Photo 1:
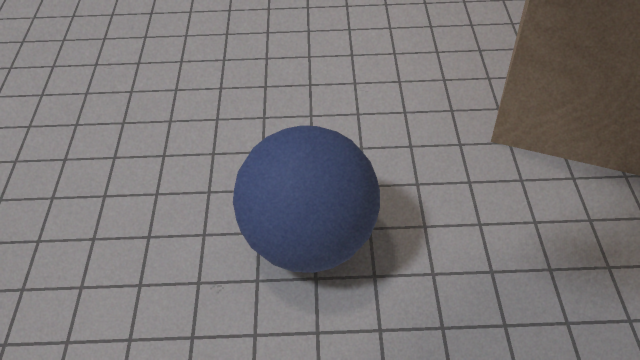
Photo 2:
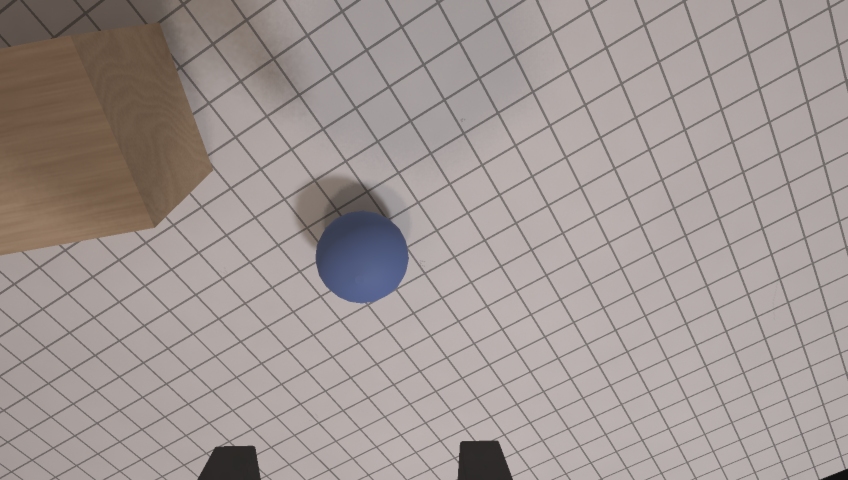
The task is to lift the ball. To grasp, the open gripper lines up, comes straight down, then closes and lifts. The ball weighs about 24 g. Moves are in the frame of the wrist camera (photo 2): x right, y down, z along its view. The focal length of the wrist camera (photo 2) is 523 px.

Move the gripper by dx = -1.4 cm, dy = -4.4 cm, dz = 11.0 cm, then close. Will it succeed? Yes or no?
Yes

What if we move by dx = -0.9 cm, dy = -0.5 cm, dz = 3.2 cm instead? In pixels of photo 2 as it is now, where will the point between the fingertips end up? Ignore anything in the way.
(343, 404)
